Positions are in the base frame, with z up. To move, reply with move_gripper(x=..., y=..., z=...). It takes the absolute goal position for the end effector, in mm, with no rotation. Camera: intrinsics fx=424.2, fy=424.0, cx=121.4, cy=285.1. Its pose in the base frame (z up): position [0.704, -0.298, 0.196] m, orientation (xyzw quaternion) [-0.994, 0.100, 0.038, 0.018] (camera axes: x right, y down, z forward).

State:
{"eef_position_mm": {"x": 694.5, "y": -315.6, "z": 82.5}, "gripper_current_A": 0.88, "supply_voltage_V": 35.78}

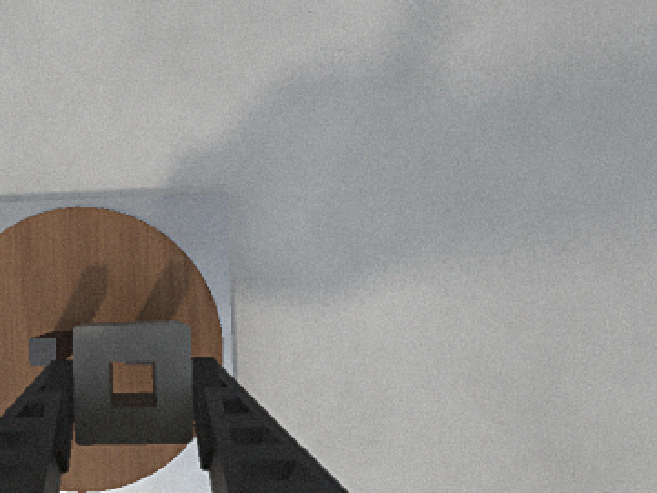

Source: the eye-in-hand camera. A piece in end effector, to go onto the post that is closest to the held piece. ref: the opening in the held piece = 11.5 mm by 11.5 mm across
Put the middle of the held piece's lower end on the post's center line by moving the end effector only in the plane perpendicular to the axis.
move_gripper(x=695.7, y=-313.1, z=82.5)
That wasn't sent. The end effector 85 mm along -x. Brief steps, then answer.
Now at {"x": 694.5, "y": -315.6, "z": 82.5}
Move by {"x": -85.0, "y": 0.0, "z": 0.0}
x: 694.5 - 85.0 = 609.5
y: -315.6 + 0.0 = -315.6
z: 82.5 + 0.0 = 82.5
Final answer: move_gripper(x=609.5, y=-315.6, z=82.5)
